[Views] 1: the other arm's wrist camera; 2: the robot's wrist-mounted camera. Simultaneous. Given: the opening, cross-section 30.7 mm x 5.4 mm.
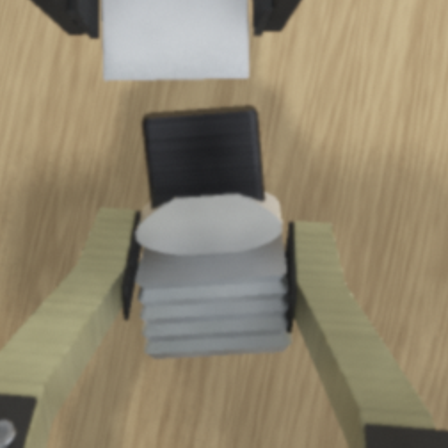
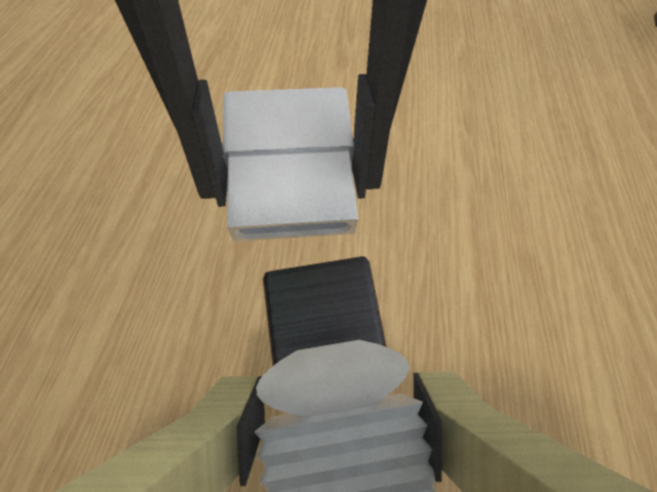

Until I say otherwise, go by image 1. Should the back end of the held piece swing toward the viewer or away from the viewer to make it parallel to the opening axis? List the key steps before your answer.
Tip at (198, 111)
50 mm back along its center line: (216, 289)
If it were straight, that would be at (202, 298)
The difference has a component of 7.0 px away from the viewer
At about 1.84 px/mm, that's 7.0 / 1.84 = 3.8 mm
Its back end leans asin(3.8 / 50) = 4° that way, so its tip points toward the viewer
Answer: toward

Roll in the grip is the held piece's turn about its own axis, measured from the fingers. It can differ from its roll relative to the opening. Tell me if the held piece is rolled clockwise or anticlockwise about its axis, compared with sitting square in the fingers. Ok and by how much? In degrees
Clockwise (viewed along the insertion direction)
1° clockwise

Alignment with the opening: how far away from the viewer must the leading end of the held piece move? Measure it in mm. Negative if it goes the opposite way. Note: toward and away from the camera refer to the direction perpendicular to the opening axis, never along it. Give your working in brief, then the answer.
Image 1: tip at (198, 111), opening at (176, 75)
Image 2: tip at (315, 265), opening at (294, 230)
Let g be the gap along the axis, d the offset away from image 1's camera, and s the offset to the right in image 1
s ≈ 5.4 mm
In image 1 it looks 9.4 mm out along the axis: 0.98 g - 0.18 d = 9.4
In image 2 it looks 10.1 mm out along the axis: 0.92 g + 0.4 d = 10.1
Solving: g = 10.0 mm, d = 2.2 mm
Answer: -2.2

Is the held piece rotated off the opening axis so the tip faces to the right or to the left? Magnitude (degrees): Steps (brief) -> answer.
Tip at (198, 111)
50 mm back along its center line: (216, 289)
If it were straight, that would be at (202, 298)
The difference has a component of 14.7 px to the right
At about 3.76 px/mm, that's 14.7 / 3.76 = 3.9 mm
Its back end leans asin(3.9 / 50) = 4° that way, so its tip points to the left
Answer: 4° left
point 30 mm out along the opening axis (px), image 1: (179, 191)
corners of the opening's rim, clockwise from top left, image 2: (238, 230), (347, 223), (346, 231), (241, 237)
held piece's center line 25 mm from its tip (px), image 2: (330, 357)
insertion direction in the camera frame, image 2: [-0.09, -0.92, 0.37]
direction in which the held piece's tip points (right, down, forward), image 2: [-0.16, -0.94, 0.29]
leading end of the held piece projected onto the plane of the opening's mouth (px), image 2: (313, 233)
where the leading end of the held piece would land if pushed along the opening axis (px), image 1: (198, 73)

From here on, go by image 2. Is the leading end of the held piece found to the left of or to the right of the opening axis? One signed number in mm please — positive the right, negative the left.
5.3

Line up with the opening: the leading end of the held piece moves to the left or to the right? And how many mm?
5.3 mm left
